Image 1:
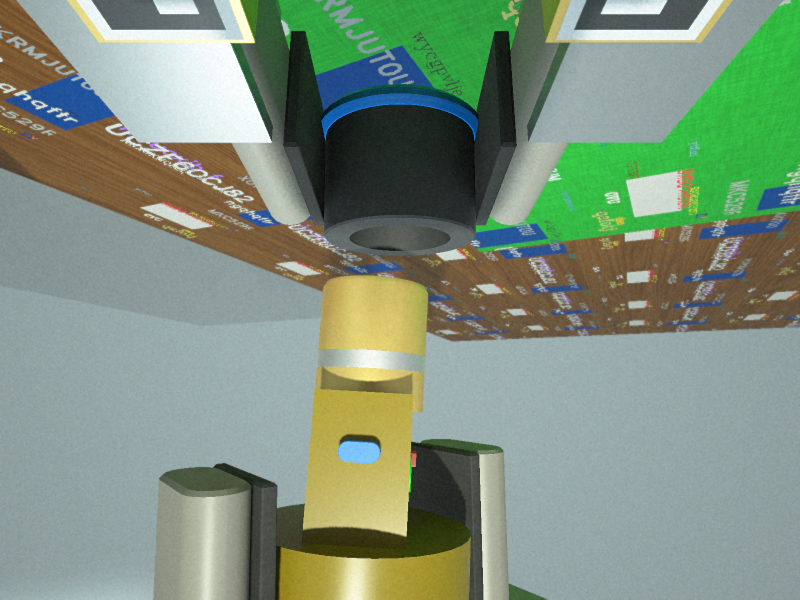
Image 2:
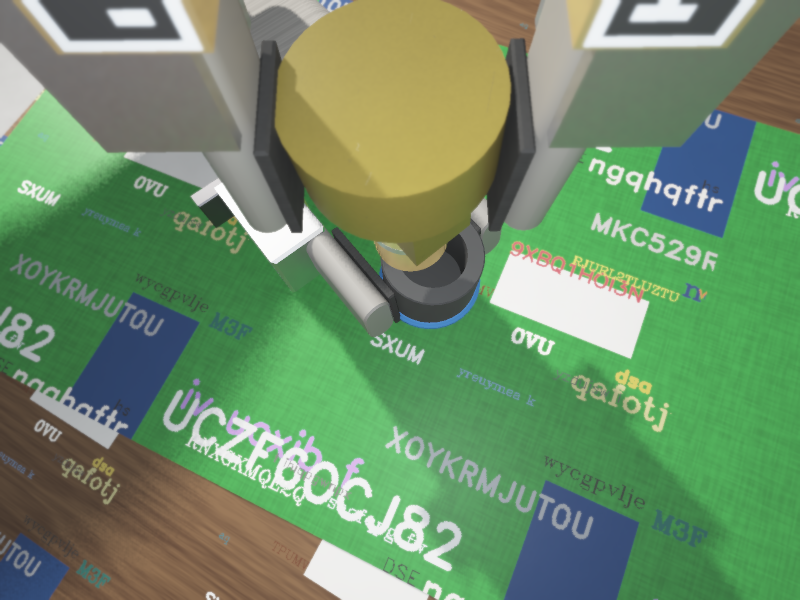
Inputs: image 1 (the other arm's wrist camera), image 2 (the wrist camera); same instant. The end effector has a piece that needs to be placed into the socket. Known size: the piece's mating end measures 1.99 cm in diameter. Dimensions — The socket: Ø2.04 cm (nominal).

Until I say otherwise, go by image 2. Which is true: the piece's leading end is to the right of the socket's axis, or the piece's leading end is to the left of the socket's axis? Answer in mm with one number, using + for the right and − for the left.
-6.3
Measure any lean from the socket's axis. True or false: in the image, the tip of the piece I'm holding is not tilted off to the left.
True
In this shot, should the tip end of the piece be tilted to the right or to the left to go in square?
It should be tilted to the left.
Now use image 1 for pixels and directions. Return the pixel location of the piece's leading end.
(376, 286)
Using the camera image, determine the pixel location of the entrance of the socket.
(400, 239)
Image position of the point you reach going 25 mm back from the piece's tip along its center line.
(367, 420)
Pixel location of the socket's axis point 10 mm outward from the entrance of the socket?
(400, 288)
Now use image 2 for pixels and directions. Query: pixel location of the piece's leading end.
(411, 238)
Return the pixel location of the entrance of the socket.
(432, 254)
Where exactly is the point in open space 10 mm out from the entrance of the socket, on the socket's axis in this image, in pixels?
(434, 240)
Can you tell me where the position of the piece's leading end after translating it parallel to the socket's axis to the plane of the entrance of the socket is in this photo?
(411, 252)
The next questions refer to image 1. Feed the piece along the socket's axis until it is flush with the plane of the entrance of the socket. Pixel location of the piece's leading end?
(376, 233)
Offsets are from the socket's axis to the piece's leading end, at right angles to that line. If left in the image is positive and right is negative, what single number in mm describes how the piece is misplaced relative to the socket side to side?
+4.6 mm
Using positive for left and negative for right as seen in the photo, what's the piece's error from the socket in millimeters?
+4.6 mm
